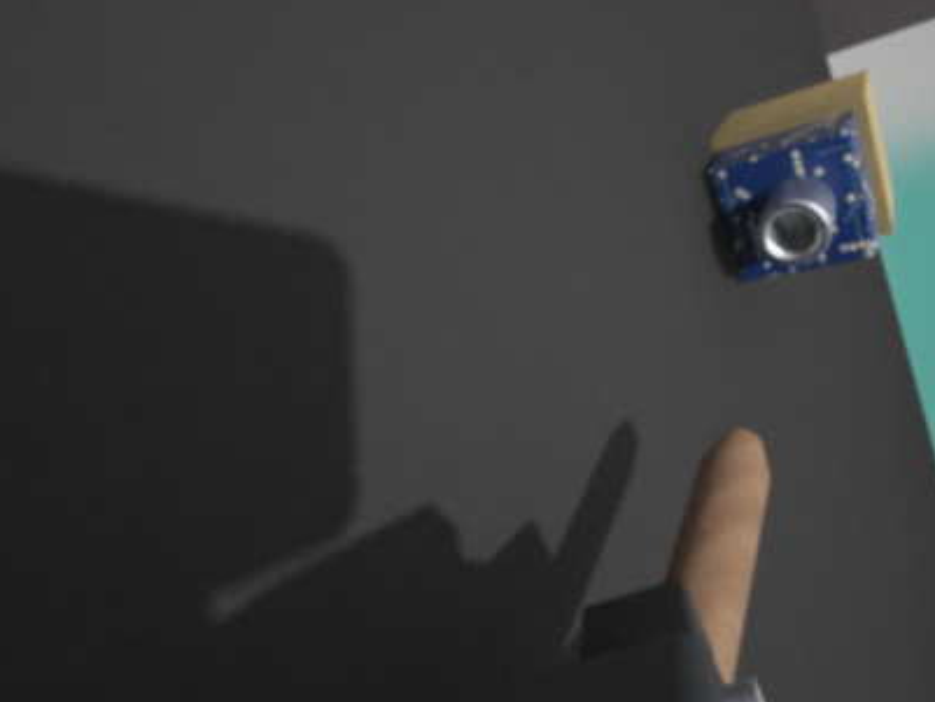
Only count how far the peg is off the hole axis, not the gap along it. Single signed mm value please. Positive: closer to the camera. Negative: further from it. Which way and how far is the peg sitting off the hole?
1.9
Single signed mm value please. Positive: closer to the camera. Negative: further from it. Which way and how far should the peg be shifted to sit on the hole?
-1.9
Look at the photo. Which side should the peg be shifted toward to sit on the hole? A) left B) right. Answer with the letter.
A
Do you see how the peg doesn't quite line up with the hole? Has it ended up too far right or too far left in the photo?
It's ended up too far right.
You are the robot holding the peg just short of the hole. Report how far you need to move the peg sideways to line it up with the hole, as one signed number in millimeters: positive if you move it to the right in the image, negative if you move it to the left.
-1.0 mm
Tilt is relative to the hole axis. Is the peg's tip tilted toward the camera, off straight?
Yes.
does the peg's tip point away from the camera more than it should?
no
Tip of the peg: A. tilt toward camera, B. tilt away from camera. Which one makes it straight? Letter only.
B
